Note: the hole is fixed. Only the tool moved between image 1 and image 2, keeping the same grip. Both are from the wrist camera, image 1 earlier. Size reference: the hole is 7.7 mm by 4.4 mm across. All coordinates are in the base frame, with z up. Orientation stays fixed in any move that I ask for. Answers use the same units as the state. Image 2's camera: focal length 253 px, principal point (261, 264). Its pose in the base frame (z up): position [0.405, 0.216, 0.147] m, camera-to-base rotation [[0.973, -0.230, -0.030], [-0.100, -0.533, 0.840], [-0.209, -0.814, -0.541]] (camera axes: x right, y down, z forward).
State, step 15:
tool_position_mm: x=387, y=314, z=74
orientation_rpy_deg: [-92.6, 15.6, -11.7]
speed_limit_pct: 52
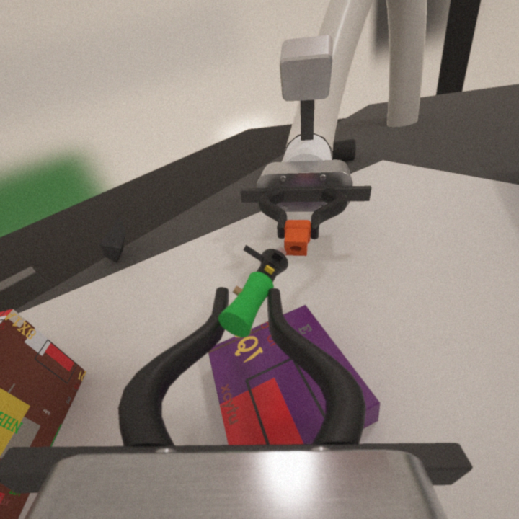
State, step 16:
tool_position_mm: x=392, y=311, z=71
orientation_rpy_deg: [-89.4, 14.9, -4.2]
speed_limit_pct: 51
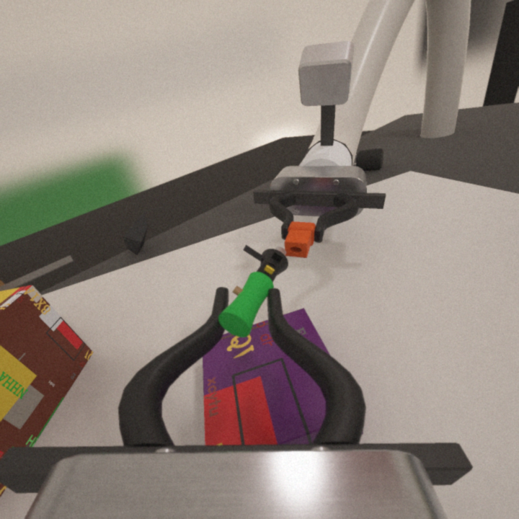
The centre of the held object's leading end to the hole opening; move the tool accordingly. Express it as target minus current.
x=9, y=-2, z=-1
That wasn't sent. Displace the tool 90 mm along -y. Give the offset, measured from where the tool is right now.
x=0, y=-90, z=0
